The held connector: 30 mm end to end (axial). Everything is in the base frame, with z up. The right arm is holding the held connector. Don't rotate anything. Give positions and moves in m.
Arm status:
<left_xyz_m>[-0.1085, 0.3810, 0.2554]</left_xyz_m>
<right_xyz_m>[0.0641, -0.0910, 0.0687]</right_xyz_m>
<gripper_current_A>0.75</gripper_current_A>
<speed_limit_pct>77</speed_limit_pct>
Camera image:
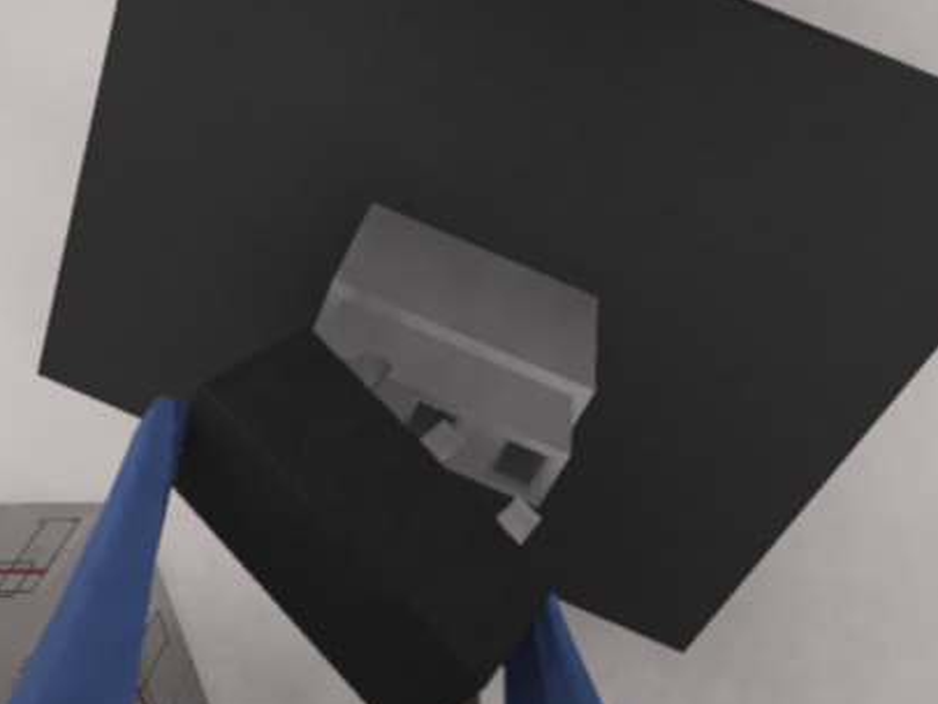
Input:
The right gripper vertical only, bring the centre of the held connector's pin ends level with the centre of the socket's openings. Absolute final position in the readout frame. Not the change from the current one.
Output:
[0.0641, -0.0910, 0.0623]

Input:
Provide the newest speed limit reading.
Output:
77%
